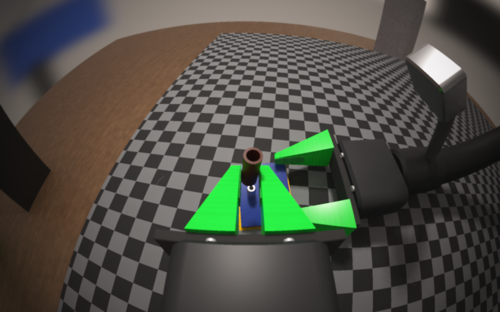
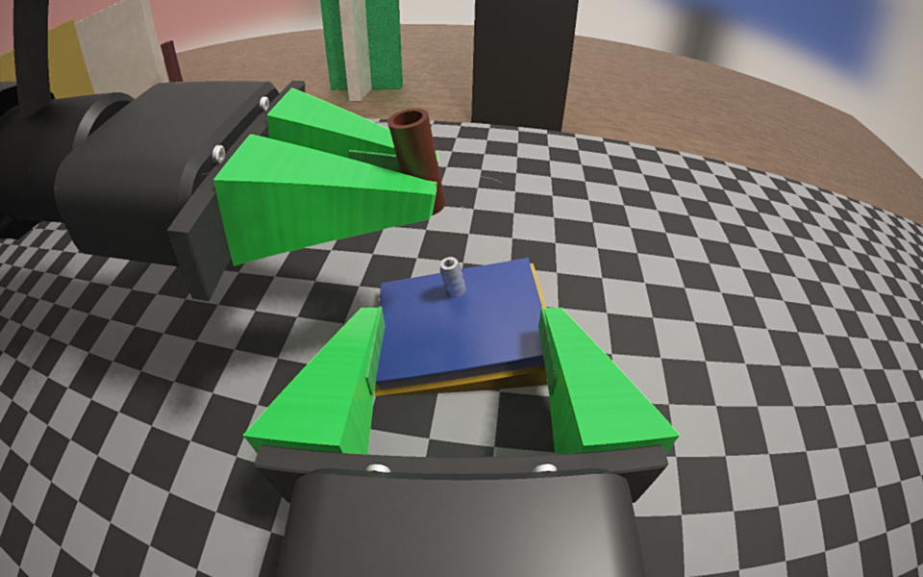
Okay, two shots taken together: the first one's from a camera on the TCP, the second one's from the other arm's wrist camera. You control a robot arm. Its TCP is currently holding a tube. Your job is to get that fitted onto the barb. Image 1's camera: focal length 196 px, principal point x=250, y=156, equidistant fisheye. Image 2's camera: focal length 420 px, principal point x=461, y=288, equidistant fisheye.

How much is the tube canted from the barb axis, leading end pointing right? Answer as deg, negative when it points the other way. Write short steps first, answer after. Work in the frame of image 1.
Leading end at x=248, y=179
30 mm back along its center line: x=252, y=157
If it were straight, that would be at x=248, y=158
The difference has a component of 4.3 px right
At about 1.74 px/mm, that's 4.3 / 1.74 = 2.5 mm
Its back end leans asin(2.5 / 30) = 5° that way, so its leading end points left
Answer: -5

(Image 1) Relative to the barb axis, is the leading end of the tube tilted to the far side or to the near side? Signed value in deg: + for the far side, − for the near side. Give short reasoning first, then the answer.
Leading end at x=248, y=179
30 mm back along its center line: x=252, y=157
If it were straight, that would be at x=248, y=158
The difference has a component of 1.5 px to the far side
At about 1.51 px/mm, that's 1.5 / 1.51 = 1.0 mm
Its back end leans asin(1.0 / 30) = 2° that way, so its leading end points to the near side
Answer: -2

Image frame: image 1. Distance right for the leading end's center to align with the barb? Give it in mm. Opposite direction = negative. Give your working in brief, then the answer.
Leading end at x=248, y=179, barb at x=251, y=188
Gap along the axis ≈ 24.0 mm
Pushed straight on, it lands at x=249, y=190
Its miss has a component of 2.3 px left
Scale that way ≈ 1.21 px/mm
Offset = 2.3 / 1.21 = 1.9 mm
Answer: +1.9

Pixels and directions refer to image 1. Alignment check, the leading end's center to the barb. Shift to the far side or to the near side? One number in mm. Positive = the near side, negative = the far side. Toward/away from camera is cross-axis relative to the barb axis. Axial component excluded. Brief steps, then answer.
Image 1: leading end at x=248, y=179, barb at x=251, y=188
Image 2: leading end at x=428, y=205, barb at x=448, y=263
Let g be the gap along the axis, d the offset away from image 1's camera, and s the offset to the right in image 1
s ≈ -1.9 mm
In image 1 it looks 6.2 mm out along the axis: 0.36 g + 0.93 d + 0.02 s = 6.2
In image 2 it looks 19.3 mm out along the axis: 0.74 g - 0.12 d - 0.66 s = 19.3
Solving: g = 24.0 mm, d = -2.6 mm
Answer: -2.6

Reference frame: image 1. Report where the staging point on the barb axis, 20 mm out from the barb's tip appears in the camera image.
x=251, y=178

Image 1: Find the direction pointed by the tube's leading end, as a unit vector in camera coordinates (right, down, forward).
[-0.08, 0.53, 0.84]

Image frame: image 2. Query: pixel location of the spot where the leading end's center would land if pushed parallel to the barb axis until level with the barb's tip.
x=442, y=260
